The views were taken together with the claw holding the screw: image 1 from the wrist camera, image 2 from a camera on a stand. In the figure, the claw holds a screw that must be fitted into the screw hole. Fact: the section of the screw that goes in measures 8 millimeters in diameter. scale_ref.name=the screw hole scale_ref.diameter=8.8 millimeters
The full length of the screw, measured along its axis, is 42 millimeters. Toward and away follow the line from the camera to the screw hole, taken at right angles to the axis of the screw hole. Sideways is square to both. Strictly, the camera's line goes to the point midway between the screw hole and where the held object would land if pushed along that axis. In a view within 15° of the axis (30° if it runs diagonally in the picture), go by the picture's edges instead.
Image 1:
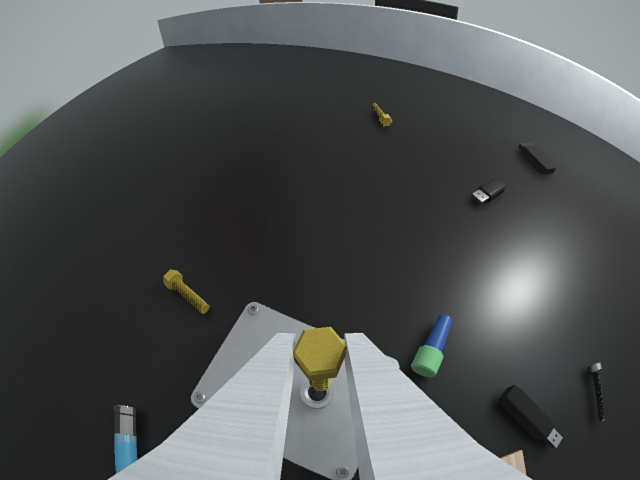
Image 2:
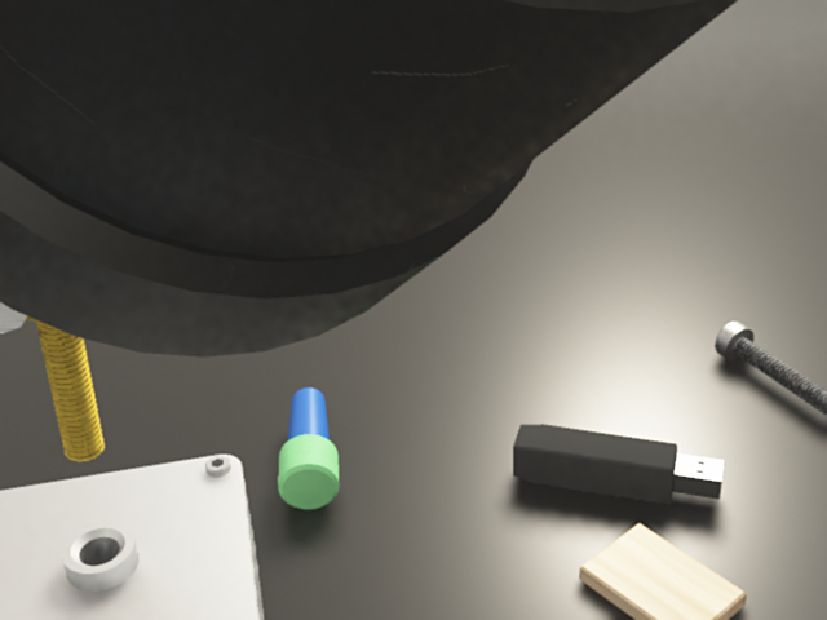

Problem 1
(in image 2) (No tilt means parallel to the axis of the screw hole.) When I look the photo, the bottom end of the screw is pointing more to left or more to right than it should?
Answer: left
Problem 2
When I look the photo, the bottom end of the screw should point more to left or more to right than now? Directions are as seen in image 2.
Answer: right
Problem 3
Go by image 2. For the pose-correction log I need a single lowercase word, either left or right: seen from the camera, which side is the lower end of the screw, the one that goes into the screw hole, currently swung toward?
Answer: left
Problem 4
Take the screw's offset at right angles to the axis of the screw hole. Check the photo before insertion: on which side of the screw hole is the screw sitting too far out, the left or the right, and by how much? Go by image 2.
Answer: The right, 2.4 mm
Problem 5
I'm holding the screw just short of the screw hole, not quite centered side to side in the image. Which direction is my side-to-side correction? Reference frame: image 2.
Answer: Leftward.
